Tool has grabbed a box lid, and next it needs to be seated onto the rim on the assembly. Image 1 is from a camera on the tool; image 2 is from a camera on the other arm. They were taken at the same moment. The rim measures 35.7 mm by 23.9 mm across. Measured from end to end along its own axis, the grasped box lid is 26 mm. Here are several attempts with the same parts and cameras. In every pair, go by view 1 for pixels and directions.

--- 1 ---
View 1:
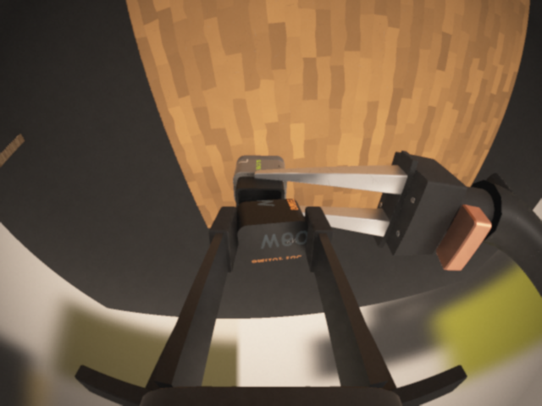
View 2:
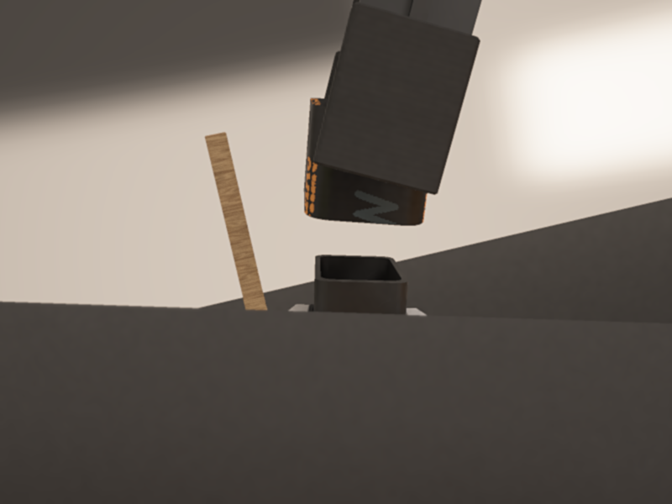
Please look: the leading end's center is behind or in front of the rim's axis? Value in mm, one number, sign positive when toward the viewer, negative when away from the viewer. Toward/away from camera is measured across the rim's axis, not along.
-1.0
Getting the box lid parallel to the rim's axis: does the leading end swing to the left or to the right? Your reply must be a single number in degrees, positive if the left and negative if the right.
-6

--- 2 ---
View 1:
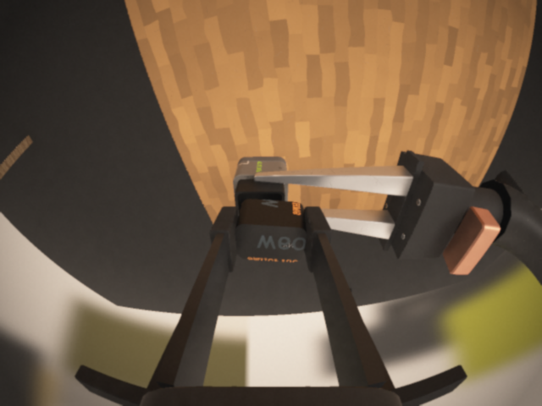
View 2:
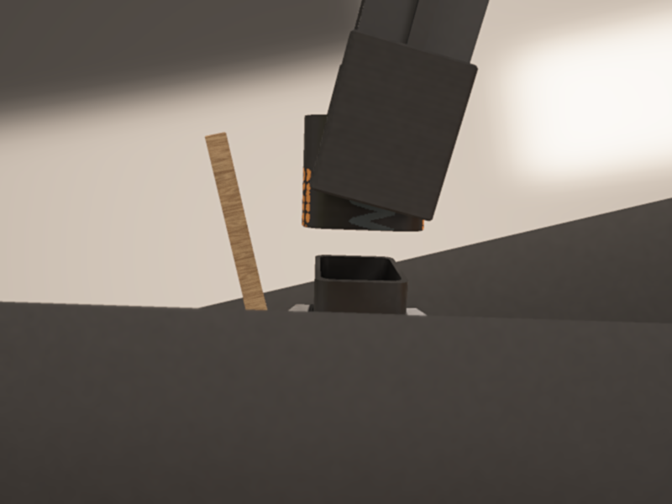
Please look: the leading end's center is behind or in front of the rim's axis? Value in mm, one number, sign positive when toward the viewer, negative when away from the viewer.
-0.1
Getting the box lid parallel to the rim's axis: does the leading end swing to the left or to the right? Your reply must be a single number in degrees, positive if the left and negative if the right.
3

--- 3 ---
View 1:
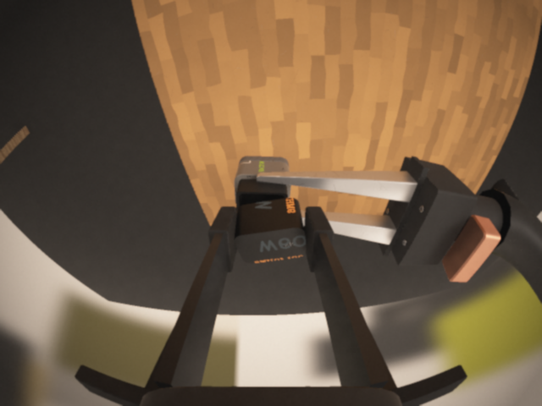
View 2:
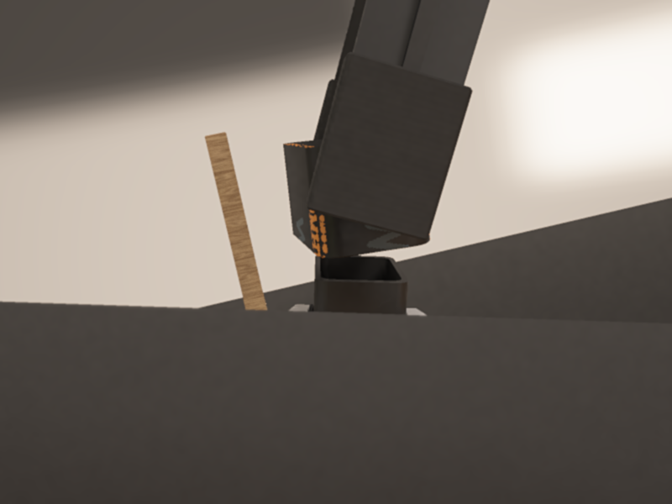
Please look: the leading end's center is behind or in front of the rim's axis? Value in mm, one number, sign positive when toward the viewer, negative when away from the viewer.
-1.2
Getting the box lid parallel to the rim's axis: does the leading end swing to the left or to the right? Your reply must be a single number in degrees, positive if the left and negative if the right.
-2

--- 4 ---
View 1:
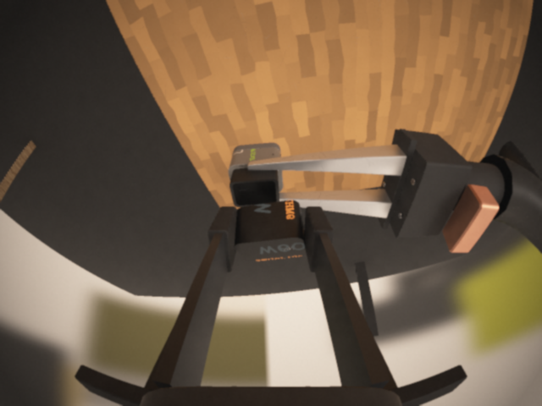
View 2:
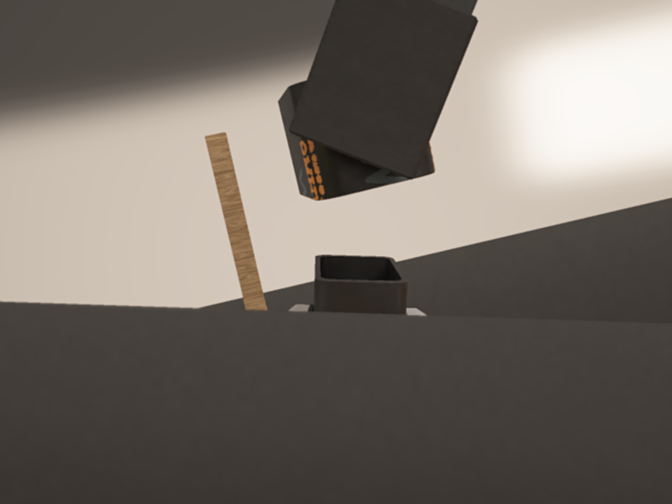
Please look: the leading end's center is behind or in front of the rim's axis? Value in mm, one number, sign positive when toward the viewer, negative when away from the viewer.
0.8
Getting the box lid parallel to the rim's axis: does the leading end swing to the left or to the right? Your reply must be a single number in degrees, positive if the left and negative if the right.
-1
